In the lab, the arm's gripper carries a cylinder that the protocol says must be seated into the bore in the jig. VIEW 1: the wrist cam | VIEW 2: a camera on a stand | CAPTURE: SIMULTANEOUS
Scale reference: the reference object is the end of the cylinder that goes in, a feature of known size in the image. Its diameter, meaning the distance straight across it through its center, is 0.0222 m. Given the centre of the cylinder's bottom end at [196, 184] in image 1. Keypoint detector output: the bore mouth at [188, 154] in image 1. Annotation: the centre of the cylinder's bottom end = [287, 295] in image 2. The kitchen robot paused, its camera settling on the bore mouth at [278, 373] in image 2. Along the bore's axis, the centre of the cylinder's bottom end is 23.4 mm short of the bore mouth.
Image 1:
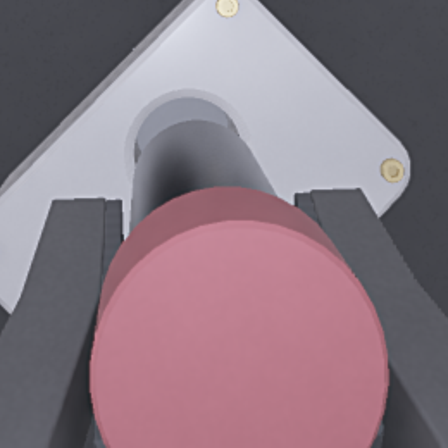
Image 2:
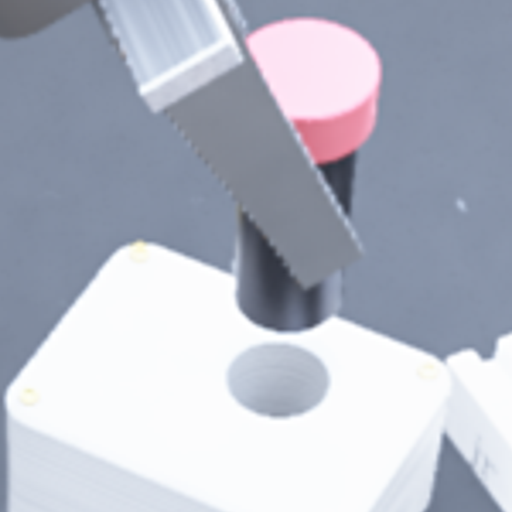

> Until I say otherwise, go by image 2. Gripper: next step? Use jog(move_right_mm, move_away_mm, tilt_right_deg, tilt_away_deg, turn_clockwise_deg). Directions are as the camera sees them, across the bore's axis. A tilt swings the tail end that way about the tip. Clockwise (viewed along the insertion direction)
jog(-0.1, 0.0, 1, 0, 0)
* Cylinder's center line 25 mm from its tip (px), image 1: [208, 236]
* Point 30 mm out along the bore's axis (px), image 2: [289, 272]
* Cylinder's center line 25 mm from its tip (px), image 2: [294, 205]
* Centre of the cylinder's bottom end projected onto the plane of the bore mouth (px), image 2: [279, 373]
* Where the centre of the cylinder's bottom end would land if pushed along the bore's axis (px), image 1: [188, 154]
